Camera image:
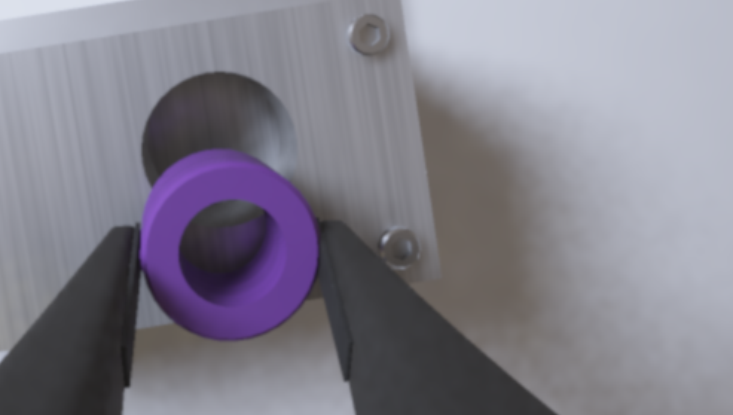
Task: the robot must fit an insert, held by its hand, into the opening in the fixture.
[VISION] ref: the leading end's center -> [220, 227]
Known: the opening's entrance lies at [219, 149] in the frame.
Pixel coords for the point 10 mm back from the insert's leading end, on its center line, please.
[228, 244]

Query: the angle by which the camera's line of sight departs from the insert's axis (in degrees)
13 degrees

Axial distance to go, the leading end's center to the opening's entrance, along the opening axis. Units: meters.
Can't tell exactly from nearly end-on: probably 0.0000 to 0.0060 m. A look from the side would settle it.

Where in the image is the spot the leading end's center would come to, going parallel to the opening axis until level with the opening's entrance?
[219, 224]

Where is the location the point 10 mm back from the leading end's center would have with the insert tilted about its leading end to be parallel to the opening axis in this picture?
[224, 244]

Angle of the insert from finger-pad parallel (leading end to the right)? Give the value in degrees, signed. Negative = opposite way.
-4

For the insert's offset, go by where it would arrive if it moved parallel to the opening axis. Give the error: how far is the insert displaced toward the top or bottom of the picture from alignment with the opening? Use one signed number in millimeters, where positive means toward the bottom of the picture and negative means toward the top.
+10.4 mm

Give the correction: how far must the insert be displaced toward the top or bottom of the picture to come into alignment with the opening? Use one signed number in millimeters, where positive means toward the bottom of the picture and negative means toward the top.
-10.4 mm

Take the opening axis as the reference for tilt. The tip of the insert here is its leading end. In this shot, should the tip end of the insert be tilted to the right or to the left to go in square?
It should be tilted to the right.

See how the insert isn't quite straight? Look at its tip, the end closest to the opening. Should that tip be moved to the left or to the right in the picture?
Right
